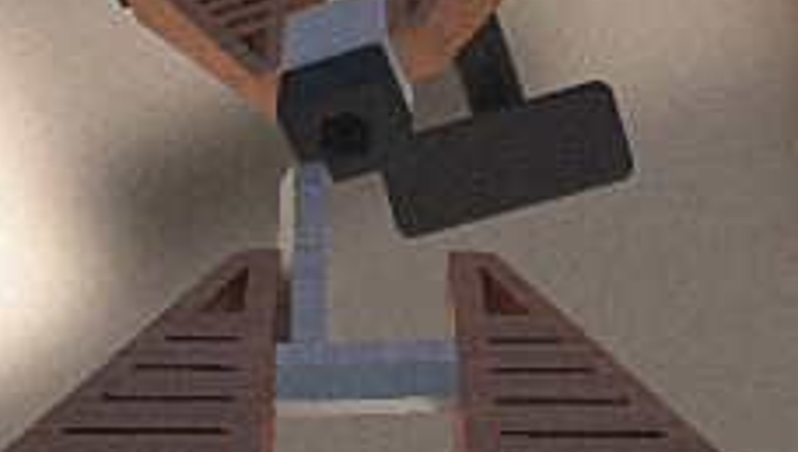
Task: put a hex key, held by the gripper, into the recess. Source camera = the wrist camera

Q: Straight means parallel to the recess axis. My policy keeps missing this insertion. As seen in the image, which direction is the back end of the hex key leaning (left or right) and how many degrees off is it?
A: Right, 2.7 degrees
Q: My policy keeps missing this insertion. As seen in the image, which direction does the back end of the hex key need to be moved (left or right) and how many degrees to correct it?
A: Left, 2.7 degrees
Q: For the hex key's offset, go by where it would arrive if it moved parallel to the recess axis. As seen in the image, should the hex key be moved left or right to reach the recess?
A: Right
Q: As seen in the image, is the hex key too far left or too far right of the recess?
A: Too far left
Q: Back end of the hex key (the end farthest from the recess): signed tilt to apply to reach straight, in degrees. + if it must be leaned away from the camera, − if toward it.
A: 9.1°
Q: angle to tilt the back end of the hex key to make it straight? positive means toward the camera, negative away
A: -9.1°
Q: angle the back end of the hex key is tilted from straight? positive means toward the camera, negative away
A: +9.1°
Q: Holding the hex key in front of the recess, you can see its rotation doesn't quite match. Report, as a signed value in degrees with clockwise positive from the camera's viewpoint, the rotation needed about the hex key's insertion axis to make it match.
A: -20.4 degrees
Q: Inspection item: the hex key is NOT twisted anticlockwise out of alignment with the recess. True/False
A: True
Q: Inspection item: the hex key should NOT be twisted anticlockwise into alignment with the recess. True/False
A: False
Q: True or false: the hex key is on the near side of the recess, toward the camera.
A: False
